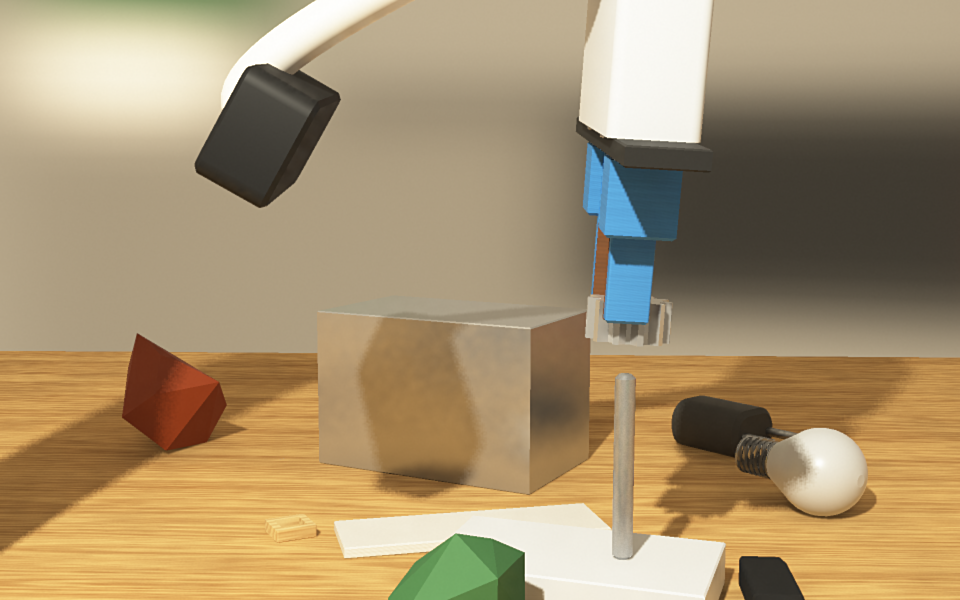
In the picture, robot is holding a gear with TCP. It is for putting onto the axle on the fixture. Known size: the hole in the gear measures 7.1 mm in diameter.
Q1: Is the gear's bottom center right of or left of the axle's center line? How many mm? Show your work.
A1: Bottom at [627, 339], axle at [625, 374]
Gap along the axis ≈ 11.7 mm
Pushed straight on, it lands at [626, 374]
Its miss has a component of 1.0 px right
Scale that way ≈ 3.07 px/mm
Offset = 1.0 / 3.07 = 0.3 mm
Final answer: Right, 0.3 mm

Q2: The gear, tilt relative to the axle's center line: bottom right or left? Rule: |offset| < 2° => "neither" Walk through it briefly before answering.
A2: Bottom at [627, 339]
10 mm back along its center line: [629, 309]
If it were straight, that would be at [627, 309]
The difference has a component of 1.6 px right
At about 3.09 px/mm, that's 1.6 / 3.09 = 0.5 mm
Its top leans asin(0.5 / 10) = 3° that way, so its bottom points left
Final answer: Left
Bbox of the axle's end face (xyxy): [619, 372, 631, 375]
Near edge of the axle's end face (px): [625, 375]
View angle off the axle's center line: 79°
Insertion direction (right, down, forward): [0.00, 0.99, 0.13]
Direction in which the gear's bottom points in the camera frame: [-0.06, 0.99, 0.13]
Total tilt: 3°
